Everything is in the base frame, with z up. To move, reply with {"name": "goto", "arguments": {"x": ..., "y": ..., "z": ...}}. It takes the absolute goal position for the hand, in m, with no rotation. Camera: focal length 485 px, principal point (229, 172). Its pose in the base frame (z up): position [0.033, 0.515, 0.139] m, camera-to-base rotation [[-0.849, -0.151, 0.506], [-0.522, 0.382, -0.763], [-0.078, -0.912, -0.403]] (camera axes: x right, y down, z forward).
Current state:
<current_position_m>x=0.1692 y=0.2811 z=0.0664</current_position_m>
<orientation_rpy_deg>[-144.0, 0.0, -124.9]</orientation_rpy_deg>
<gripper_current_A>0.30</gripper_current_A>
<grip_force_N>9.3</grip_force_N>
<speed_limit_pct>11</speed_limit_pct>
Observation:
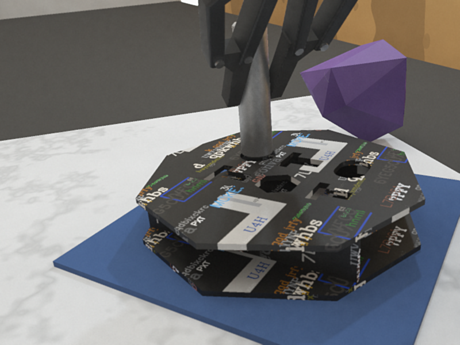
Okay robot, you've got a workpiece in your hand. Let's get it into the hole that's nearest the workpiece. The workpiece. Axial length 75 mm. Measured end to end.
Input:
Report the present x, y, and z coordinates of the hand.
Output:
x=0.1692 y=0.2811 z=0.0664
